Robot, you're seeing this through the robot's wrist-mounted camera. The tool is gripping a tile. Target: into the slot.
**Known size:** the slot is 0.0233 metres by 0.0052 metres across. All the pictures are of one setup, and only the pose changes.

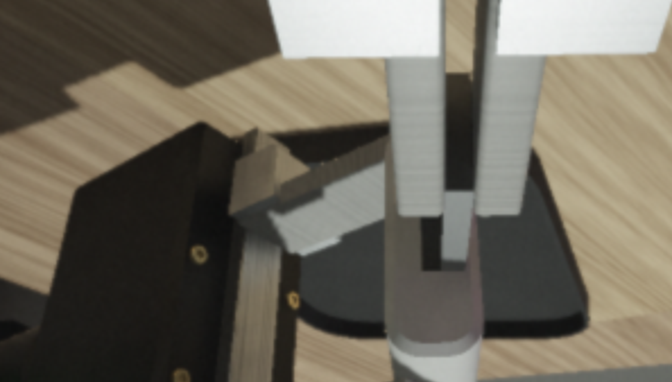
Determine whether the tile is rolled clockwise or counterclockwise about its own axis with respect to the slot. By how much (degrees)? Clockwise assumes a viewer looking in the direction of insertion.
clockwise, 2°

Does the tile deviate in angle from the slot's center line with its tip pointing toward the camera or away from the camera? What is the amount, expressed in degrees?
away, 6°

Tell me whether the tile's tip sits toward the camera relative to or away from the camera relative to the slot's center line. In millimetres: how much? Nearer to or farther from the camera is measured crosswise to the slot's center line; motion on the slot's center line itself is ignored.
toward, 1 mm

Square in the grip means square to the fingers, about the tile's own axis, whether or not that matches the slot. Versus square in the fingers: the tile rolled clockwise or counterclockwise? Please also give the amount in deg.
0°

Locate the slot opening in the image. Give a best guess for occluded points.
[433, 220]

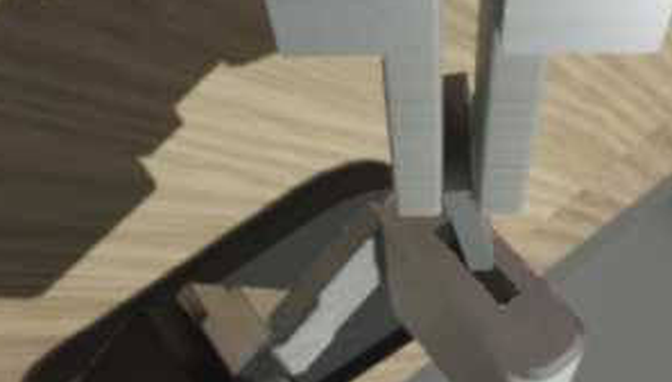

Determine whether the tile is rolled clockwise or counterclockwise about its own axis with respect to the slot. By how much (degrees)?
clockwise, 38°

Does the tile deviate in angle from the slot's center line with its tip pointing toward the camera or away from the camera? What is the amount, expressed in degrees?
away, 7°

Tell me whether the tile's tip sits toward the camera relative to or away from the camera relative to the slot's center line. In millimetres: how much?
away, 3 mm

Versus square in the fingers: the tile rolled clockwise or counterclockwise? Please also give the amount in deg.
counterclockwise, 1°

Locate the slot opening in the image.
[476, 260]
